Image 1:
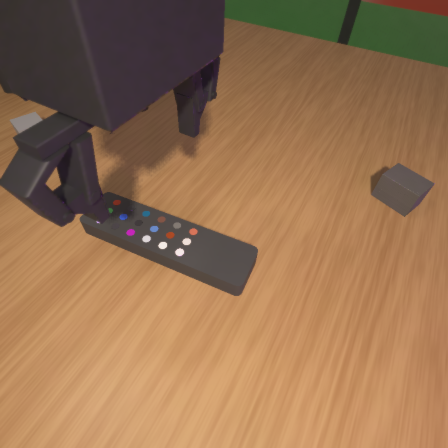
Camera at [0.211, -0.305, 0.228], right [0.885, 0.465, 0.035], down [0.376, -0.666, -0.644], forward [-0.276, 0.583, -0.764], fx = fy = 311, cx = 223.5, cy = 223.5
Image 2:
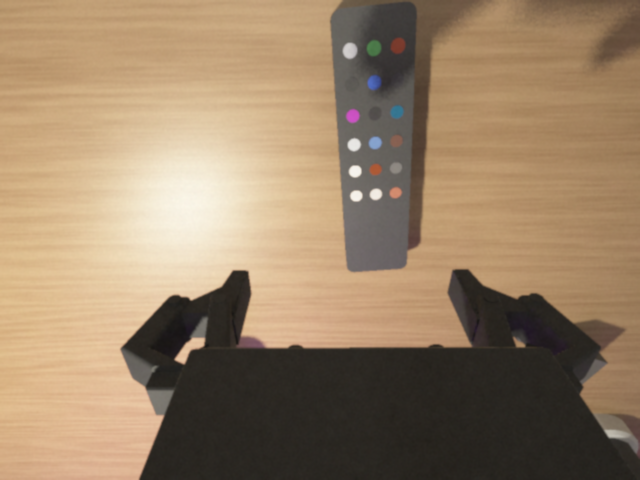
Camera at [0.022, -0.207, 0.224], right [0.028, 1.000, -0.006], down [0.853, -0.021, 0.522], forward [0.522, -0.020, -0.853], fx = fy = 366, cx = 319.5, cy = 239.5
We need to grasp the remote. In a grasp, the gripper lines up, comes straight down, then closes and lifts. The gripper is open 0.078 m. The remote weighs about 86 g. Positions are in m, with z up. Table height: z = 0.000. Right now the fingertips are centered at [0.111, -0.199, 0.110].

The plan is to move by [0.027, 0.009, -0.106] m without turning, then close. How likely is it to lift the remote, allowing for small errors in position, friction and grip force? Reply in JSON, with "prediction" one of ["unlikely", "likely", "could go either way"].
{"prediction": "likely"}
